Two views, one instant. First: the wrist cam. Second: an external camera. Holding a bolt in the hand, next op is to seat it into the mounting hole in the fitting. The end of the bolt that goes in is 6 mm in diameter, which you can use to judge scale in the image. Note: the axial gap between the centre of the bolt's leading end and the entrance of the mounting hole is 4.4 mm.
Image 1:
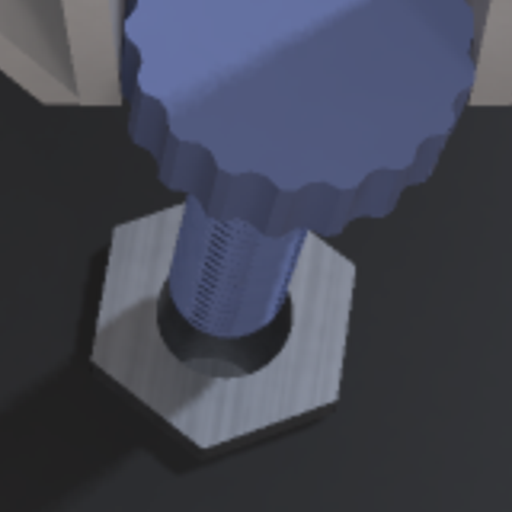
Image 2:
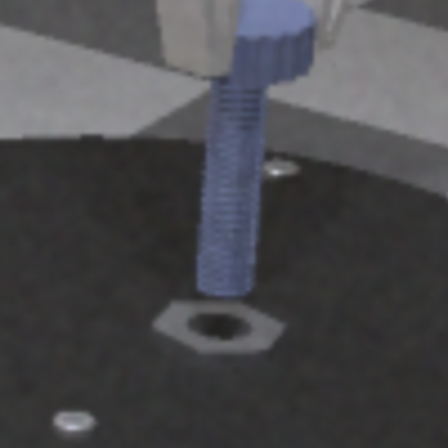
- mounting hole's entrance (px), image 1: (224,312)
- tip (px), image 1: (226,283)
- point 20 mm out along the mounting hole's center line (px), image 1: (250,165)
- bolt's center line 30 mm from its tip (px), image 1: (302,30)
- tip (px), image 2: (224,286)
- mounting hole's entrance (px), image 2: (219,326)
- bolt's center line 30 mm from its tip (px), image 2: (245,16)
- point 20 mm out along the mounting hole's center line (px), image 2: (237,146)
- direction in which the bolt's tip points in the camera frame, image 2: [-0.07, 0.92, 0.39]
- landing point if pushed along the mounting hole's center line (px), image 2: (219,325)
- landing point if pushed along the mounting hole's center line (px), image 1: (221,312)
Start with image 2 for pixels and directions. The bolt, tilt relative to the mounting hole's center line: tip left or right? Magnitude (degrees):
right, 1°
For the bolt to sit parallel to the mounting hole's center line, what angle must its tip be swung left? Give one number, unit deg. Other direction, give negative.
1
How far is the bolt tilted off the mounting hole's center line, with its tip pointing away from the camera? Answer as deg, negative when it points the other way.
2
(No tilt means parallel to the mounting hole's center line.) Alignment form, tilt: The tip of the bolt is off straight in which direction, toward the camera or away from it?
The tip is off straight by 2° away from the camera.
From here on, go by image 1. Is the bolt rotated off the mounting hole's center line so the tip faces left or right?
left
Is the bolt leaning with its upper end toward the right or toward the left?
Its upper end is leaning toward the right.
